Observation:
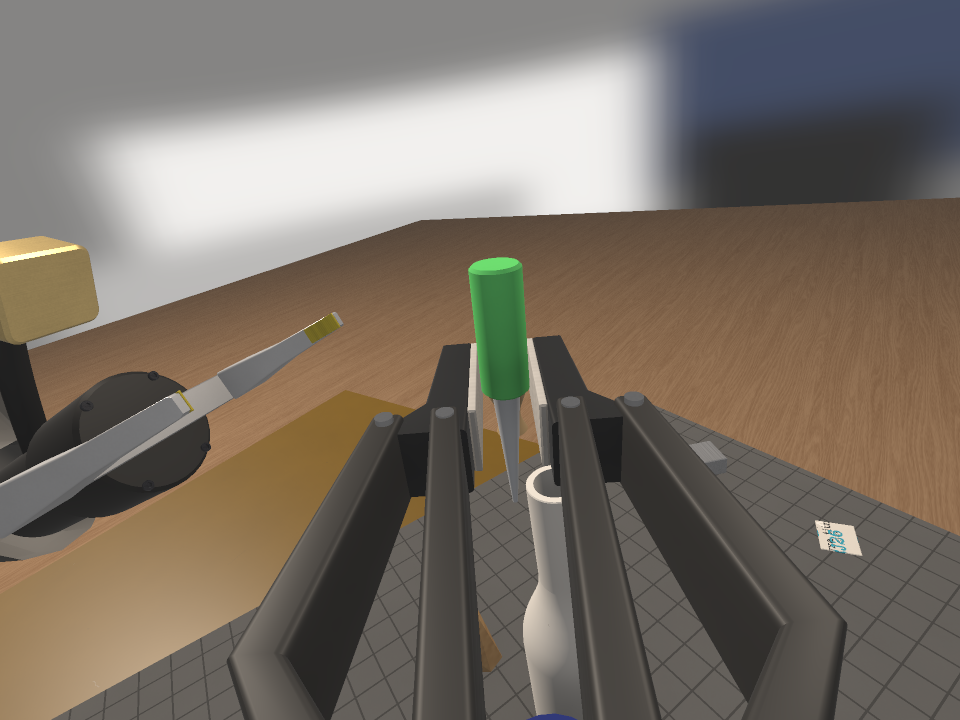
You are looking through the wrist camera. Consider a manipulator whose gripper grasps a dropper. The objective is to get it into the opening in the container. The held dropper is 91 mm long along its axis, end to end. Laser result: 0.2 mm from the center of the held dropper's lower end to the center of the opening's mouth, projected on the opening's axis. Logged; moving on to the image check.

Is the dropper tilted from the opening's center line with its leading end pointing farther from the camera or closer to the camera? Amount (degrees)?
Farther, 1°

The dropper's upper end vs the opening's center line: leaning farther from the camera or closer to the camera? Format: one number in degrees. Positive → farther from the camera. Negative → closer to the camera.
-1

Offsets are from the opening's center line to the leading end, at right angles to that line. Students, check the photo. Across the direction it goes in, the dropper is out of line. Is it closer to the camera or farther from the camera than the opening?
Closer

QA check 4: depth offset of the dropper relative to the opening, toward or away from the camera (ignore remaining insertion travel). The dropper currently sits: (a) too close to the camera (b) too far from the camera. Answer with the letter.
a

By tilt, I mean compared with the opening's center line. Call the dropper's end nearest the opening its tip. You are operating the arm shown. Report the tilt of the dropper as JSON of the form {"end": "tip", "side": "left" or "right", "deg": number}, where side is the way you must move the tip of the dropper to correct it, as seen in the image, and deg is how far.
{"end": "tip", "side": "right", "deg": 3}

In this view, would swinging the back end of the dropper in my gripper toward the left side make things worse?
No

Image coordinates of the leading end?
(515, 500)

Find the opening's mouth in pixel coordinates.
(555, 482)

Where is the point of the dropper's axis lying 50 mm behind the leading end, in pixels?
(505, 384)

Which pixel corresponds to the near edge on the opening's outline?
(558, 497)

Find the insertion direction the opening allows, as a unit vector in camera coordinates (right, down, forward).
[0.15, 0.90, 0.41]

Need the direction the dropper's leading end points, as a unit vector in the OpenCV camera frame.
[0.10, 0.90, 0.43]

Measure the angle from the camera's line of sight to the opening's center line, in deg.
51°

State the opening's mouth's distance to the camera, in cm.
19.9 cm

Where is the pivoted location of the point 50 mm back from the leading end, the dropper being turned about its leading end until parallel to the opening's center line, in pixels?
(496, 384)

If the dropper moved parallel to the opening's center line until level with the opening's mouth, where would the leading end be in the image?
(515, 501)
